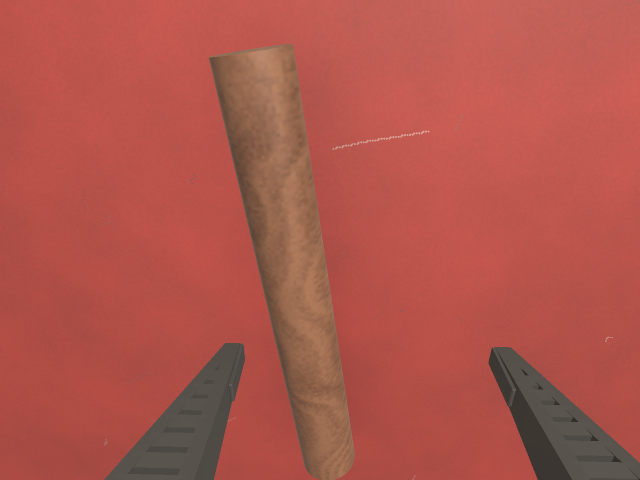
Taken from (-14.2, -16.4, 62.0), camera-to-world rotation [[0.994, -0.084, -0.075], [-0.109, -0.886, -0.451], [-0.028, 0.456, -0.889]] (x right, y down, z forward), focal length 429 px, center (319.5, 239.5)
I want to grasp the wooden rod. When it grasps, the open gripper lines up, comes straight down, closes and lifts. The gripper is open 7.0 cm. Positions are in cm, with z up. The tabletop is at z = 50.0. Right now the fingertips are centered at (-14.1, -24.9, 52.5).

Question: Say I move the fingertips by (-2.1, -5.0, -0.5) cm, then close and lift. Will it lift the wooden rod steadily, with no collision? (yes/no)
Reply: no
